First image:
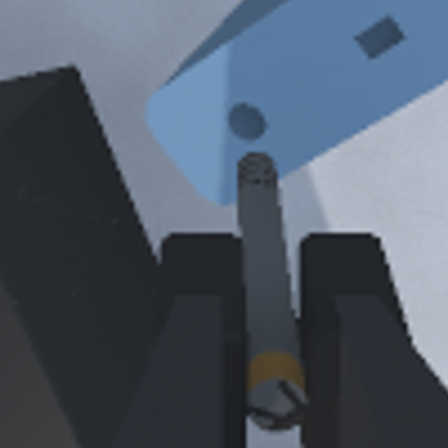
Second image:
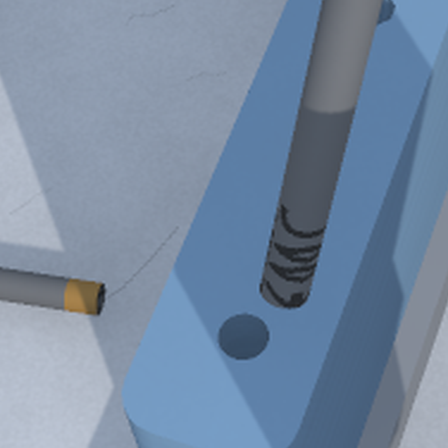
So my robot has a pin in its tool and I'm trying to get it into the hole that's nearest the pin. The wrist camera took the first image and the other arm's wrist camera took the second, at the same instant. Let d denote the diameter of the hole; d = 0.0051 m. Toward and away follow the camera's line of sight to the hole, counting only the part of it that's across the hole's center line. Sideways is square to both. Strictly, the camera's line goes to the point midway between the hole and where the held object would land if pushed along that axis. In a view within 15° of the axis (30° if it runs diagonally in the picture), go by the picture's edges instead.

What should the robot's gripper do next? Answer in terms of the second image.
Tilt the pin's rear end 14° left and 18° to the near side, pivoting on its tip. Move the pin 4.5 mm left. Then push it straight in.
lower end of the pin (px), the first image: (256, 170)
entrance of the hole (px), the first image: (246, 122)
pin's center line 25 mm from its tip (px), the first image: (263, 252)
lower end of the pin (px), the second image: (284, 291)
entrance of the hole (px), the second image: (243, 336)
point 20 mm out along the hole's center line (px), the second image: (227, 238)
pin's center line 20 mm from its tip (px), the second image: (323, 124)
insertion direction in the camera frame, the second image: [0.02, 0.45, 0.89]
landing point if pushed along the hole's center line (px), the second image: (288, 329)
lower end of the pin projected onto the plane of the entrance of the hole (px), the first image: (278, 139)
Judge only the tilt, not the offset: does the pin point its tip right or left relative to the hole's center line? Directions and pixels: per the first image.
left
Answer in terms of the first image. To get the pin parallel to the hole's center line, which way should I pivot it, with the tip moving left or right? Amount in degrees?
12° right
